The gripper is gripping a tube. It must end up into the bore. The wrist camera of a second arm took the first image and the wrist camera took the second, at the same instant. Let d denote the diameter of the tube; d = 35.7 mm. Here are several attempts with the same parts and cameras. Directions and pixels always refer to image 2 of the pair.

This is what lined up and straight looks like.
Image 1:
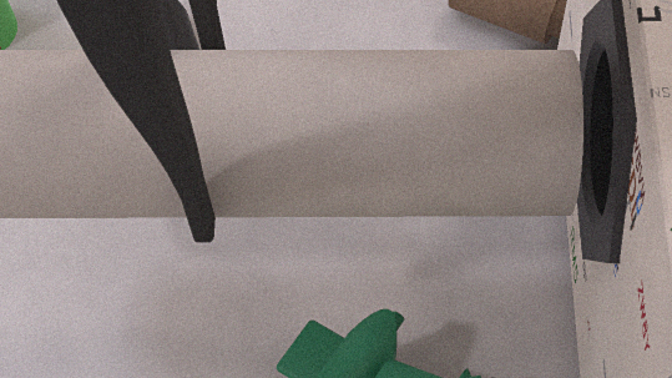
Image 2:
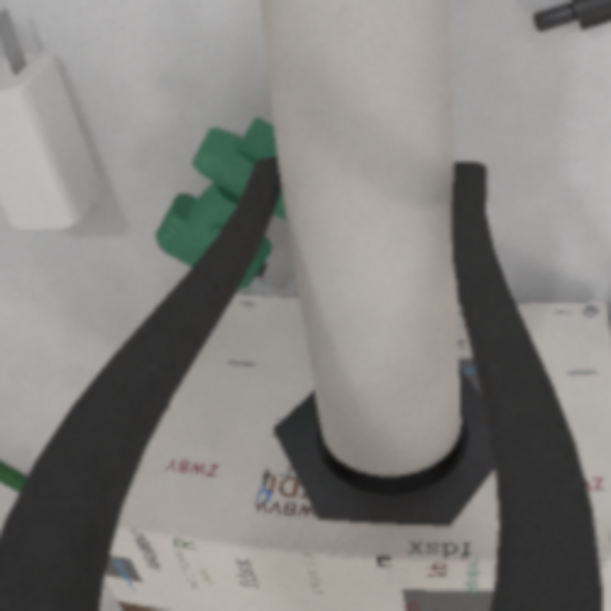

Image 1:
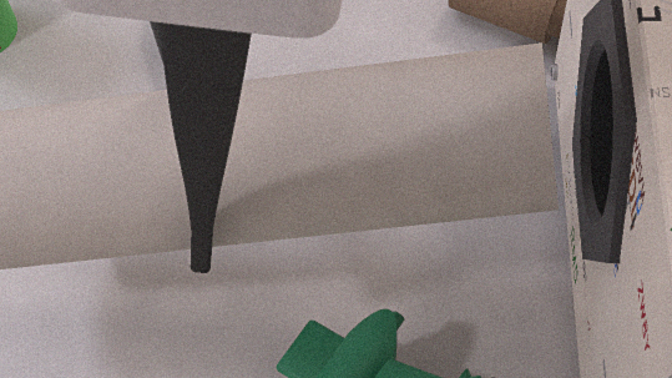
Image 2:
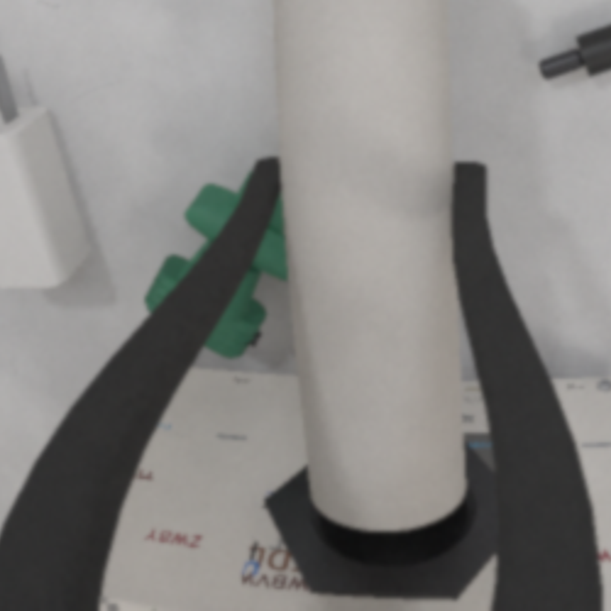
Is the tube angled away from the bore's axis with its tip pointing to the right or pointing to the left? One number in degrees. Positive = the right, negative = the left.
-1

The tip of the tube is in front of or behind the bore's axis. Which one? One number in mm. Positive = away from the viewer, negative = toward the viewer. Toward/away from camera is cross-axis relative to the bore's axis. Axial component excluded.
-2.6

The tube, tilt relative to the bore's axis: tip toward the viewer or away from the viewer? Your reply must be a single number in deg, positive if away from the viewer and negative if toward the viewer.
-10

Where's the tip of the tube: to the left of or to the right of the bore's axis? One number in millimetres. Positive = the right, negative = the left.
-0.6
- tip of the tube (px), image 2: [388, 487]
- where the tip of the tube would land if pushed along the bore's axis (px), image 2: [391, 515]
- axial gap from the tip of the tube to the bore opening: 10.1 mm

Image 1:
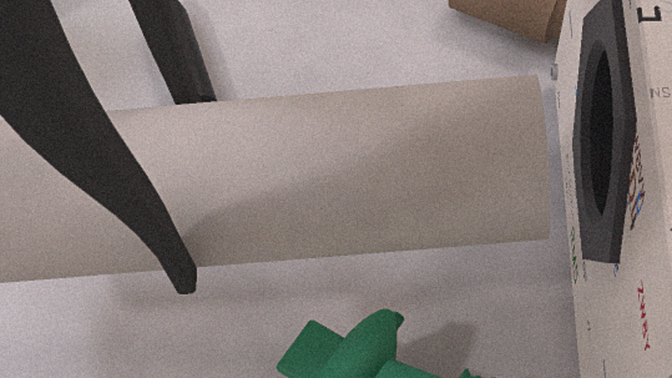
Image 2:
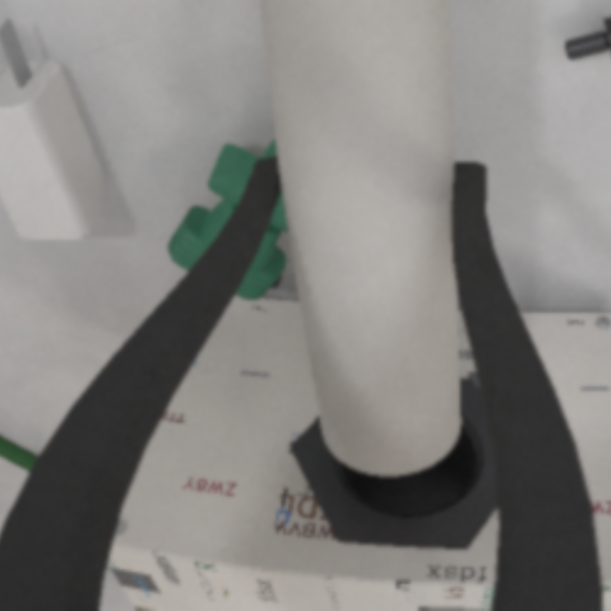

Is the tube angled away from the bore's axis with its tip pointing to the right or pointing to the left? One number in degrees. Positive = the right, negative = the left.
1

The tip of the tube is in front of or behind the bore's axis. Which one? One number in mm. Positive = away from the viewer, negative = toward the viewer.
3.1

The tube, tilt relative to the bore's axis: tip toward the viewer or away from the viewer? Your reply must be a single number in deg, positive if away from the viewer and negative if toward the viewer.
-5

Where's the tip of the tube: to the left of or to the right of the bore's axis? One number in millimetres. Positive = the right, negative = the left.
-4.1
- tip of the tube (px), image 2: [390, 422]
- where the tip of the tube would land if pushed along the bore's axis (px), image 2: [392, 446]
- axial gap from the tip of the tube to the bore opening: 11.7 mm
